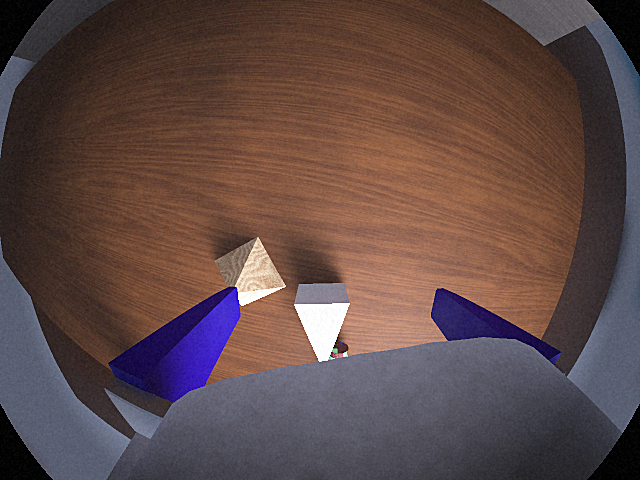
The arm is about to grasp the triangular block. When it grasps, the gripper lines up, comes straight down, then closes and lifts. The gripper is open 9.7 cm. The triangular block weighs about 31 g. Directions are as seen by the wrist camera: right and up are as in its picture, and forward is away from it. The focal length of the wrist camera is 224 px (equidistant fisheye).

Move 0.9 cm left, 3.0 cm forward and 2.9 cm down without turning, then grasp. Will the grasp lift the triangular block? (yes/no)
no

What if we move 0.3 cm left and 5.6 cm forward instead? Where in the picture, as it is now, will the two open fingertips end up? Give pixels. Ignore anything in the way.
(262, 281) and (394, 282)

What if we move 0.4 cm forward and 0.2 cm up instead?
(240, 296) and (429, 297)

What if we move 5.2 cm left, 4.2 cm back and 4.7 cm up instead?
(99, 198) and (341, 184)

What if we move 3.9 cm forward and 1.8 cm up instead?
(259, 259) and (407, 261)

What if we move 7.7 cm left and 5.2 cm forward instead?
(176, 276) and (292, 285)

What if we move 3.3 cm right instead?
(306, 304) and (480, 296)
